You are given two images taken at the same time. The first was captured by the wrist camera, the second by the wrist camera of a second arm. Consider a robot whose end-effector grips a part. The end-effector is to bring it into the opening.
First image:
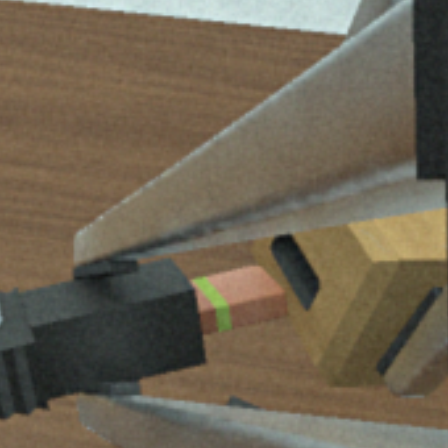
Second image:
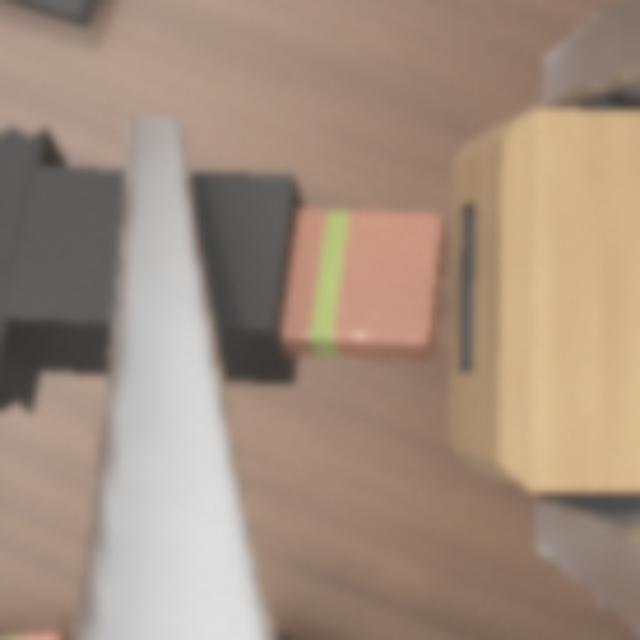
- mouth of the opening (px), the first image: x=294, y=265
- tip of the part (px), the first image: x=272, y=289
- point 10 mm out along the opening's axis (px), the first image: x=233, y=266
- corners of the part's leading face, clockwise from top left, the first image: x=258, y=265, x=285, y=290, x=288, y=315, x=261, y=288
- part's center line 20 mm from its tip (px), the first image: x=145, y=318
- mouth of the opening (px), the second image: x=466, y=287
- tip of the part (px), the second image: x=437, y=287
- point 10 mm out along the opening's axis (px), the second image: x=354, y=286
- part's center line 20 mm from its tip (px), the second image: x=223, y=278
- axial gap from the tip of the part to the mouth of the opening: 1.7 mm
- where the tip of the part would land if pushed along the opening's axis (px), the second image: x=455, y=287
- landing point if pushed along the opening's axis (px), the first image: x=282, y=289
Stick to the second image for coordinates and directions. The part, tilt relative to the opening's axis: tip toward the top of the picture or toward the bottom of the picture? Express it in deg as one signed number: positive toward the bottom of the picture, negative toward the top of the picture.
1
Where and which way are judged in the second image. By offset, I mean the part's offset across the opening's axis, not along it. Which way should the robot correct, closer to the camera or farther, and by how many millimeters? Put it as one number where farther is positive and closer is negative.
-4.9 mm
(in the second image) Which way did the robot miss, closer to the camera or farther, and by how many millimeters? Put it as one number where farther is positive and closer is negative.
+4.9 mm
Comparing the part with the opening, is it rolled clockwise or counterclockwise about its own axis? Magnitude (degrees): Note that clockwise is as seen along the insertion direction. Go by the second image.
25 degrees counterclockwise
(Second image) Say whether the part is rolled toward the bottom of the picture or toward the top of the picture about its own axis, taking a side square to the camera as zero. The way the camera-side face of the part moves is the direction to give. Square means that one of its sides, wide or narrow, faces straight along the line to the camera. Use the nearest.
up
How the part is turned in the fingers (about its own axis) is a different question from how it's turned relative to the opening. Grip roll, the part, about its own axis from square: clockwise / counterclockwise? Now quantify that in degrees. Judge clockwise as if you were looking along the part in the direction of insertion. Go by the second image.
22 degrees clockwise
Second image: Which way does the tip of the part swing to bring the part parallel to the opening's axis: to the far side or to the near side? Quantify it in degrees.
18 degrees to the far side
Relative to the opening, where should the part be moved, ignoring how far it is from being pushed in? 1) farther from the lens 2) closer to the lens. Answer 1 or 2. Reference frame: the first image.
2
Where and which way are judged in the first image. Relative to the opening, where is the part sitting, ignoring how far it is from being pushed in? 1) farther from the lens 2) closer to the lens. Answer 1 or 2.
1
